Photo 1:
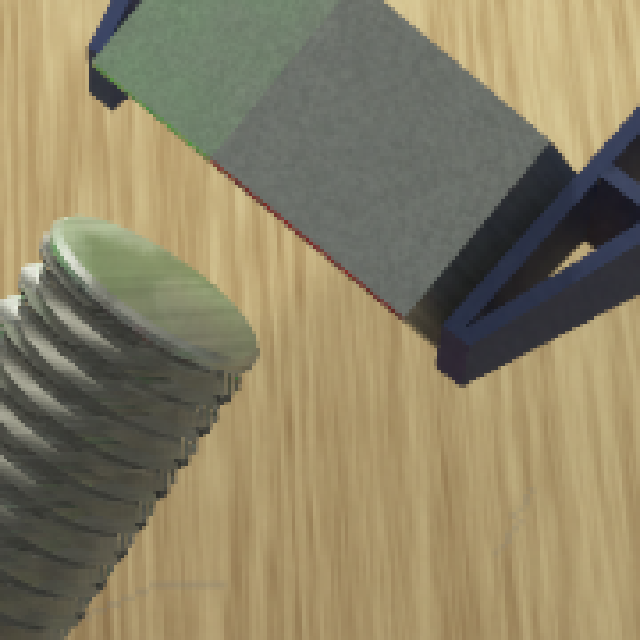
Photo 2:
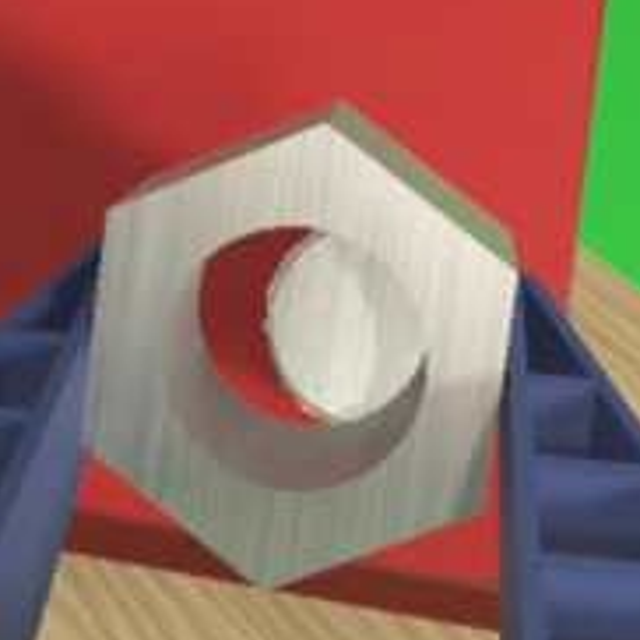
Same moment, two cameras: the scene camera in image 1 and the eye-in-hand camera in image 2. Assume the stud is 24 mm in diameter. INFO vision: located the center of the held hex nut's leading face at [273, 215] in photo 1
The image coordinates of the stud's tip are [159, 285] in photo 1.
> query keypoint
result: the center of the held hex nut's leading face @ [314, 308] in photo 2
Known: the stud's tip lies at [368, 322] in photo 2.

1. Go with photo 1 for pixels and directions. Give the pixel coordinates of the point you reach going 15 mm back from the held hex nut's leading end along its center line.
[377, 90]
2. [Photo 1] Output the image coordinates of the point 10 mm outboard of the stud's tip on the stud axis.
[216, 200]
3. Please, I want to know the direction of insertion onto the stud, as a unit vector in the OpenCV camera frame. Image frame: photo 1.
[-0.52, 0.81, 0.26]
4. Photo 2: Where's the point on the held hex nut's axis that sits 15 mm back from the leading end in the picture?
[299, 344]
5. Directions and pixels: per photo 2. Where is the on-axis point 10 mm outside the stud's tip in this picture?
[367, 318]
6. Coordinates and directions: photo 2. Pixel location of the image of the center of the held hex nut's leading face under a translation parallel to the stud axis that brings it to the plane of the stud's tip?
[319, 314]
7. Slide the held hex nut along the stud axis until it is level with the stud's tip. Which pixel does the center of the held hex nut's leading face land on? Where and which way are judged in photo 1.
[202, 322]
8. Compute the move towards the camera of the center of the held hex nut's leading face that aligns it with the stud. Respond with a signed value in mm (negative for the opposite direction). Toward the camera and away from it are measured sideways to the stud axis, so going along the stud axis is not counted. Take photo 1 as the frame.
-2.1
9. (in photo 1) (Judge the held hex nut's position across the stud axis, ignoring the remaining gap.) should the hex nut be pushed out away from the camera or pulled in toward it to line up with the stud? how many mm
pushed out away from the camera, 2.1 mm
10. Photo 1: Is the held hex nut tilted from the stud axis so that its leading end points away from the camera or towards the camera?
Towards
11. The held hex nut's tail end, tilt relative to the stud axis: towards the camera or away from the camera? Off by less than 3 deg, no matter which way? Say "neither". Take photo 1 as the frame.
Away
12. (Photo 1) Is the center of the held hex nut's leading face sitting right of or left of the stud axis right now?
Right
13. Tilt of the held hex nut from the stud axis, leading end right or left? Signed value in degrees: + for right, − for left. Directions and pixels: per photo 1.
-6
